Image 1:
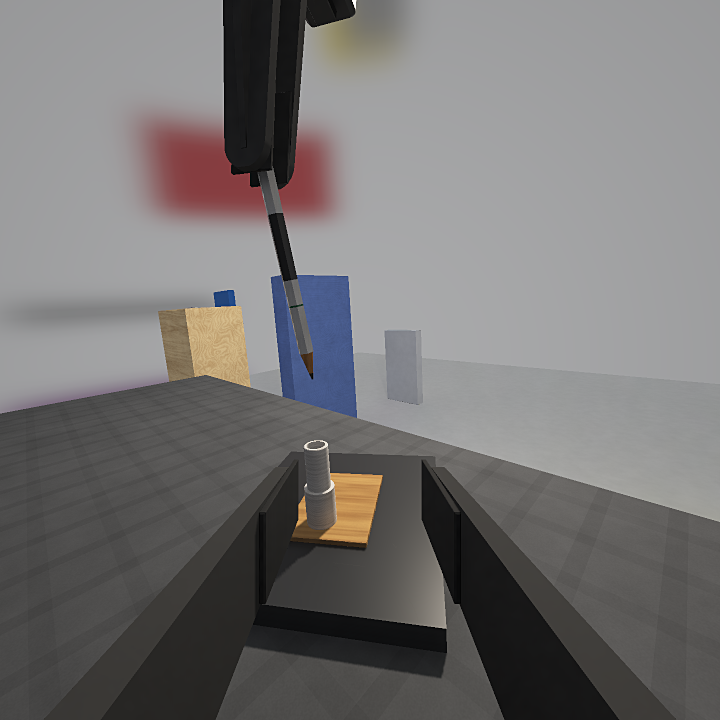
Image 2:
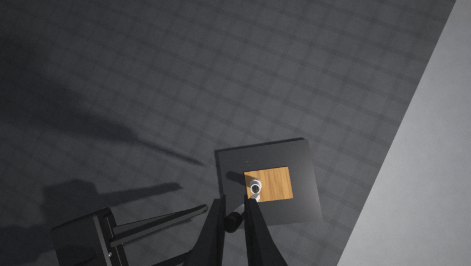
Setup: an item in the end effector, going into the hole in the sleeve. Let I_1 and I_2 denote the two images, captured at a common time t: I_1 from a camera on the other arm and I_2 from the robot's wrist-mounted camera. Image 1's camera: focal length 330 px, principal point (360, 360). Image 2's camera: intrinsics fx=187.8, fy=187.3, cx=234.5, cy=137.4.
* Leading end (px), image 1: (312, 379)
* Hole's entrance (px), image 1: (315, 445)
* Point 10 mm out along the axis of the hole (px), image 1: (314, 429)
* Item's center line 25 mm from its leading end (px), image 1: (303, 337)
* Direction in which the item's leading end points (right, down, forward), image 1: [0.18, 0.95, 0.25]
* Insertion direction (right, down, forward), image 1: [0.06, 0.98, 0.17]
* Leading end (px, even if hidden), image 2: (258, 194)
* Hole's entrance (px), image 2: (255, 189)
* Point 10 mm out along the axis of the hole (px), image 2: (255, 190)
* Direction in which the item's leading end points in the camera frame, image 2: [0.23, 0.17, 0.96]
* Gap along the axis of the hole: 39 mm
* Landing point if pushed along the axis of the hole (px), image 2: (258, 188)
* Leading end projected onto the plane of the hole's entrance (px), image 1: (317, 442)

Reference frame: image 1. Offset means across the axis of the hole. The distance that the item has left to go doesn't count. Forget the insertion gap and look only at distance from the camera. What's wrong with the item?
Too far from the camera.

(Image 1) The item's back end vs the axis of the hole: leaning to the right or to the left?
Left

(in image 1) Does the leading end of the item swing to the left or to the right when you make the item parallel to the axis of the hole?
Left

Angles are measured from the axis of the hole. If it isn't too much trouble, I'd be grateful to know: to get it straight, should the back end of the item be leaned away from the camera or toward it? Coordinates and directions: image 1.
Away

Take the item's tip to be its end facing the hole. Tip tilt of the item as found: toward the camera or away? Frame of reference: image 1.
As found, the tip is tilted 4° away from the camera.

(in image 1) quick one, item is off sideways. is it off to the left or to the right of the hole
to the right

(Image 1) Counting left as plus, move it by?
1 mm
